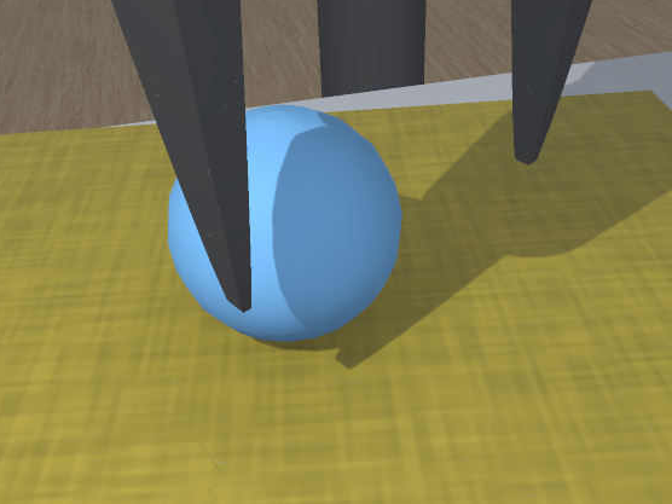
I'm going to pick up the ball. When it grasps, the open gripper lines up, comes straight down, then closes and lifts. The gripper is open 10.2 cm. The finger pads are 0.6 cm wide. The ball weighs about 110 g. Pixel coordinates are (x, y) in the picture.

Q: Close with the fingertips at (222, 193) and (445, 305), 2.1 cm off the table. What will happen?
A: It's held firmly, and lifts cleanly.
